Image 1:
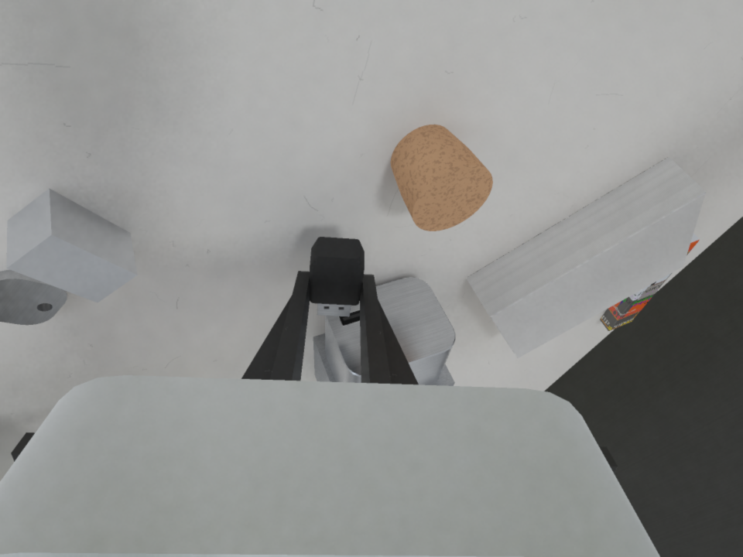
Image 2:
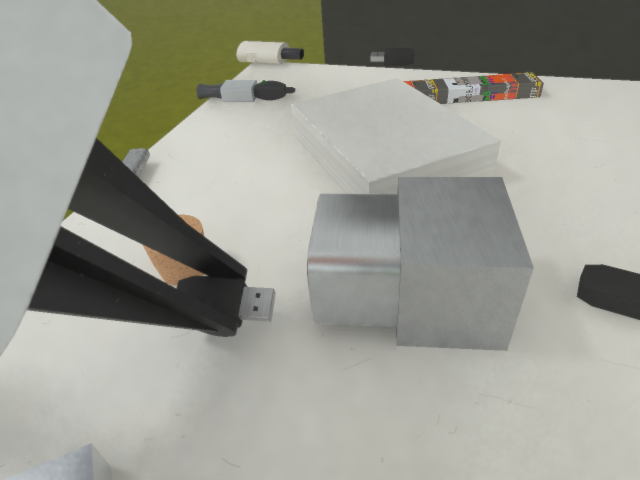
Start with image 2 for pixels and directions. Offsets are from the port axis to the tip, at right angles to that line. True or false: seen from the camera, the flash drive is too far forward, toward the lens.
True
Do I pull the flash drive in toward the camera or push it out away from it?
Push it out away from the camera, 9.4 mm.
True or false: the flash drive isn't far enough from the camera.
True
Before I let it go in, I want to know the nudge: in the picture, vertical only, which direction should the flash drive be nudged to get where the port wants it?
Up
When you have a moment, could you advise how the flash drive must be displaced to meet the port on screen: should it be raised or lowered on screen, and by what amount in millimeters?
Raised, 5.7 mm
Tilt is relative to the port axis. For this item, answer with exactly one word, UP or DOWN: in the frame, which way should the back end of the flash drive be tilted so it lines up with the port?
DOWN
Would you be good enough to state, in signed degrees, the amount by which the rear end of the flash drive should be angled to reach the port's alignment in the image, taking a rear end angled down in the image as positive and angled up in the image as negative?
+2°
